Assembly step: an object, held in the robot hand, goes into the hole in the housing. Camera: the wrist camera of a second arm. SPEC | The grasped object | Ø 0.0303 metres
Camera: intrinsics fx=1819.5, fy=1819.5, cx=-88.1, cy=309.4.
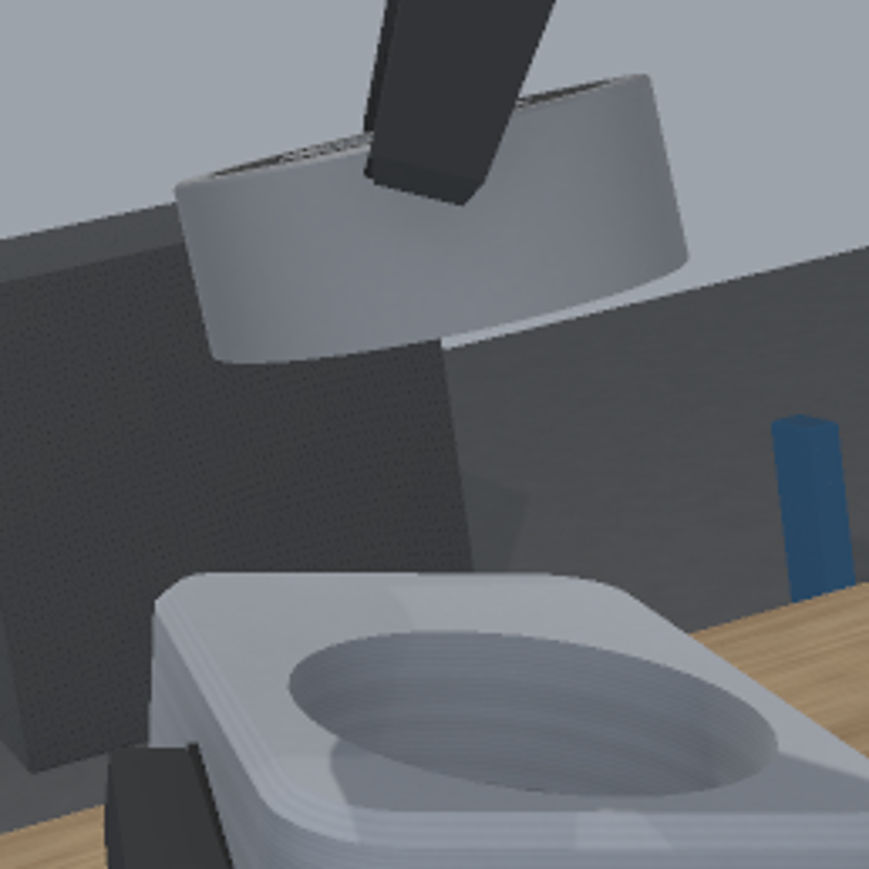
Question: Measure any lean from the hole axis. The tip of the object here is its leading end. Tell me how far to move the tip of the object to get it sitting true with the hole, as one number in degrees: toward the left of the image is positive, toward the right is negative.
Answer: 15°
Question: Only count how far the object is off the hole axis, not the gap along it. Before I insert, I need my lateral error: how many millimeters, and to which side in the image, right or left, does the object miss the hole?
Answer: 6.7 mm, left
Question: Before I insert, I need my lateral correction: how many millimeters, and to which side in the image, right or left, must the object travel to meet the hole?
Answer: 6.7 mm, right
